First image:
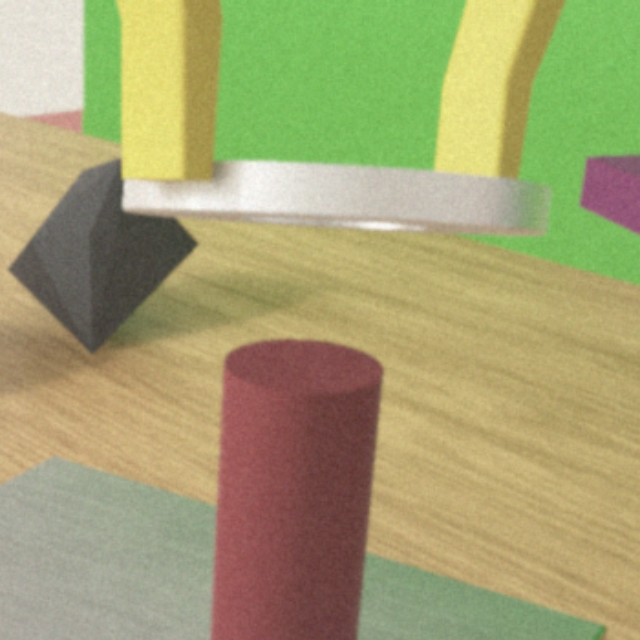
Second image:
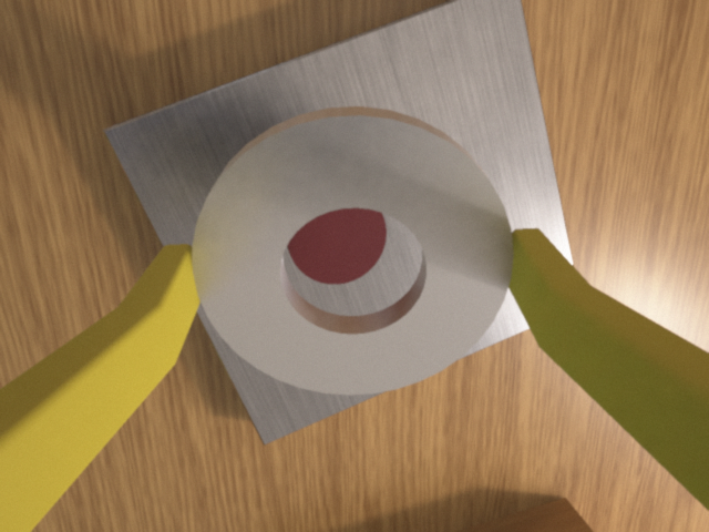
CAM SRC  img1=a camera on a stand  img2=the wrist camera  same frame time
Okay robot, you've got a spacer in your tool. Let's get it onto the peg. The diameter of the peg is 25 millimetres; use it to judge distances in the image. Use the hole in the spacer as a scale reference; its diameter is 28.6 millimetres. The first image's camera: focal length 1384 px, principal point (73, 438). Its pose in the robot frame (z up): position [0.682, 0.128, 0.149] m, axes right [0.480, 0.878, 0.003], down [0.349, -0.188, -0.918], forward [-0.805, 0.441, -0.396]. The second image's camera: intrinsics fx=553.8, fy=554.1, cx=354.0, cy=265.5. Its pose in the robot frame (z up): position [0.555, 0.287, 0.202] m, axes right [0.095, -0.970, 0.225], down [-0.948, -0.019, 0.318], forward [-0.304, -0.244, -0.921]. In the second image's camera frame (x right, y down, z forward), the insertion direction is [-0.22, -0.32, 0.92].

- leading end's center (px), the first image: (329, 223)
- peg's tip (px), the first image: (303, 364)
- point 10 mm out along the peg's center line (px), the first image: (307, 303)
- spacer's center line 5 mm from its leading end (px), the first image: (332, 189)
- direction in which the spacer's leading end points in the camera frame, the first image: [-0.06, 0.99, 0.14]
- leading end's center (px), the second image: (352, 258)
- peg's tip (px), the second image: (337, 237)
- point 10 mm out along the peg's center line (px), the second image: (346, 248)
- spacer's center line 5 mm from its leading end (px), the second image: (353, 271)
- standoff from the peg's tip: 23.0 mm
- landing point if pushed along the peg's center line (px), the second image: (332, 229)
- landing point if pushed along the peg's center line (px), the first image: (318, 366)
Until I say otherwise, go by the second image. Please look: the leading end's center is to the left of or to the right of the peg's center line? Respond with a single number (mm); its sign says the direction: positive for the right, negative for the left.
-1.4
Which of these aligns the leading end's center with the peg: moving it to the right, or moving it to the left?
right
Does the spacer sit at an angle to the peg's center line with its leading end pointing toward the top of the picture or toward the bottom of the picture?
up
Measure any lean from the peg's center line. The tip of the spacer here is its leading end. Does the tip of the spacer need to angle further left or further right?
Further left
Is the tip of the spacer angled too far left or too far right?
Too far right
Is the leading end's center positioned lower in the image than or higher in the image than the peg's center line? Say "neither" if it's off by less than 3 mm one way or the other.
neither
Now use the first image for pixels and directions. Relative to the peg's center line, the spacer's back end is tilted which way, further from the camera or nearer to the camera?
further
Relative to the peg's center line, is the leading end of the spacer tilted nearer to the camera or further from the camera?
nearer
